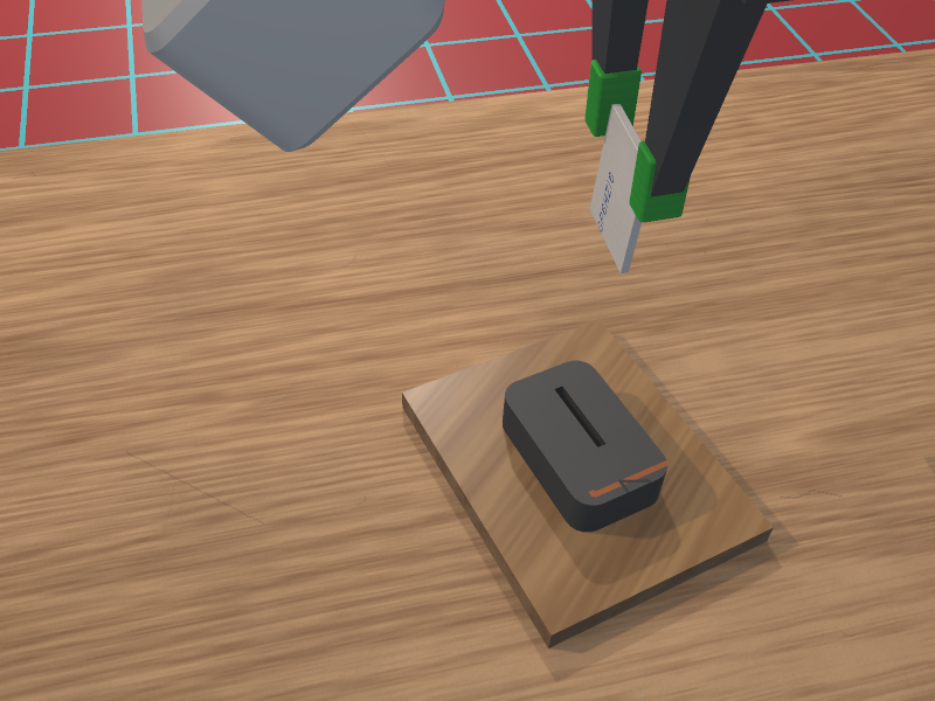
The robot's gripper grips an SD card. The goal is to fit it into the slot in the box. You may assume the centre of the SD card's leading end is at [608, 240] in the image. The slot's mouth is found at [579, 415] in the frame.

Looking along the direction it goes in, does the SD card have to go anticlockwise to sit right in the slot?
Yes

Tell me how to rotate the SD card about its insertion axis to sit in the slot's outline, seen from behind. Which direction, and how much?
Counterclockwise, 14.2 degrees

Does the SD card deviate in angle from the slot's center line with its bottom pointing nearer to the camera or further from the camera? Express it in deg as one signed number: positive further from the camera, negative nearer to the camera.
0.7

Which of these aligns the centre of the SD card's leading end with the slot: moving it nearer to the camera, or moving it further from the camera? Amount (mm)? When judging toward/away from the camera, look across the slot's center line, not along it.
0.1 mm nearer

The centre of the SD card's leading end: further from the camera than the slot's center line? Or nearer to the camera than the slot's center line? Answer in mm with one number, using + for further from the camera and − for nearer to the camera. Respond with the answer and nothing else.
0.1

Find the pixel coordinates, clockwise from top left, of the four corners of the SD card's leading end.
[589, 209], [597, 208], [628, 273], [620, 274]

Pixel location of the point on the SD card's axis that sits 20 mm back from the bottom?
[623, 176]

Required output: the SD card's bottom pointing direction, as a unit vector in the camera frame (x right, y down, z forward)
[-0.07, 0.66, 0.75]

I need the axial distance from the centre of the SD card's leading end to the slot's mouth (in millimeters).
69.2

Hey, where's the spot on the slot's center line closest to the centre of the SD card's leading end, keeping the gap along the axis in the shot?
[612, 241]
